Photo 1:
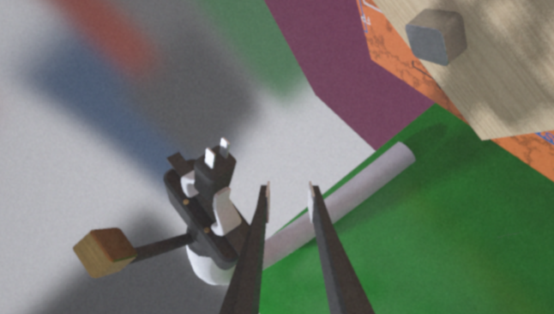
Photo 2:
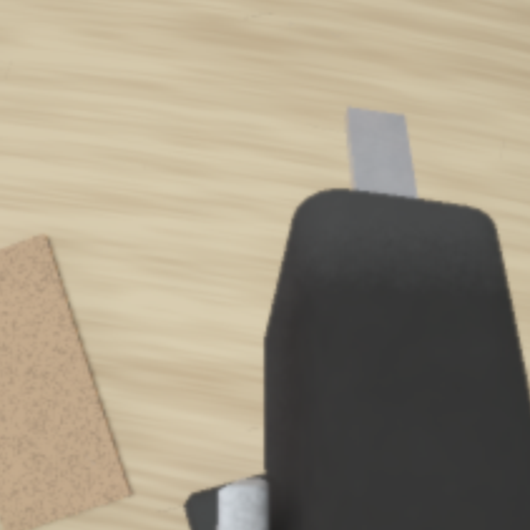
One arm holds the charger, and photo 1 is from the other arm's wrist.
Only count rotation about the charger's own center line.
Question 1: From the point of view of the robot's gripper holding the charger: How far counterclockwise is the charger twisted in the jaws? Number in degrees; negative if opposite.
-8

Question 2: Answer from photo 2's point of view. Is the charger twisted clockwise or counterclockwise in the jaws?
clockwise

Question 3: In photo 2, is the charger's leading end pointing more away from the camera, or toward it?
away
